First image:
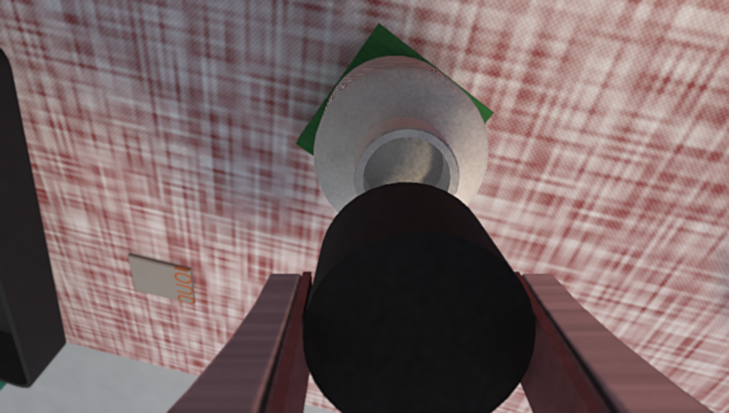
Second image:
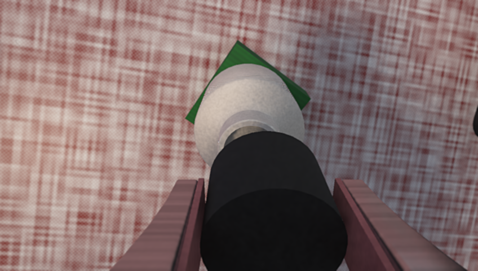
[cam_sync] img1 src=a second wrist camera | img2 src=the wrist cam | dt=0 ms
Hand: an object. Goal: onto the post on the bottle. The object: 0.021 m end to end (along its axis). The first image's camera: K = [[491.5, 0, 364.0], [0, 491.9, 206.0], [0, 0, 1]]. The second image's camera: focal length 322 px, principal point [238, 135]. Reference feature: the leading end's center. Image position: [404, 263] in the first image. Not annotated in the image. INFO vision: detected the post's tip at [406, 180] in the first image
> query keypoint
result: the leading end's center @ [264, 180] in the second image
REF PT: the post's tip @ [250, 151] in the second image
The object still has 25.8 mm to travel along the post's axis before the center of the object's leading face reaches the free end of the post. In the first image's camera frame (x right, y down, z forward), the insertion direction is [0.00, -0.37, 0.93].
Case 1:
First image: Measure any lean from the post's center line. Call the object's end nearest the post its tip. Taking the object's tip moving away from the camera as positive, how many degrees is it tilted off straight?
5°
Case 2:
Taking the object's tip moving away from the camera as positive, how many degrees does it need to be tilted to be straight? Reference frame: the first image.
-5°
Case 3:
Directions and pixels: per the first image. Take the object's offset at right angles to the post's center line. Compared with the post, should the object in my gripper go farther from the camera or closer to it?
It should go closer to the camera.
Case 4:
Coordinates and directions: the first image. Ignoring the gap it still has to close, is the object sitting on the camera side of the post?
No
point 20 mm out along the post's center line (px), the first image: [416, 220]
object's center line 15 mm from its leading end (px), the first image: [413, 313]
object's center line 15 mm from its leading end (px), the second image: [270, 225]
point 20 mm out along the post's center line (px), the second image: [253, 184]
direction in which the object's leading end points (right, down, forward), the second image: [0.00, -0.44, 0.90]
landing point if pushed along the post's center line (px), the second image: [258, 138]
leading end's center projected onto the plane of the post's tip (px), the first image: [394, 201]
